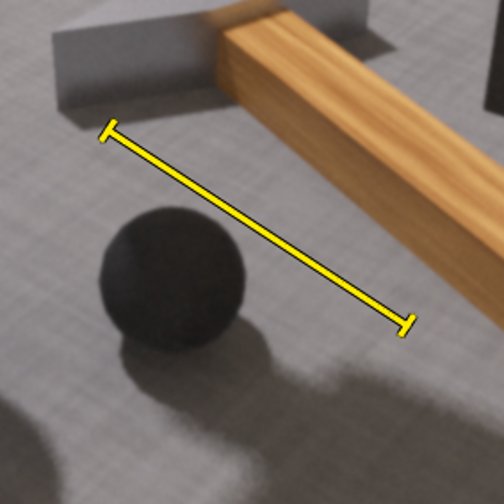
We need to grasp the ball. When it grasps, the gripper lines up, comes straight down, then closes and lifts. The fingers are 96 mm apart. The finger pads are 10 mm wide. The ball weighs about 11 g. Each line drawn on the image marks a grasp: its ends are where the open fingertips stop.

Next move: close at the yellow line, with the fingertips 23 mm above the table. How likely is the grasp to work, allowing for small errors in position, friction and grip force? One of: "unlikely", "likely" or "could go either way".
unlikely
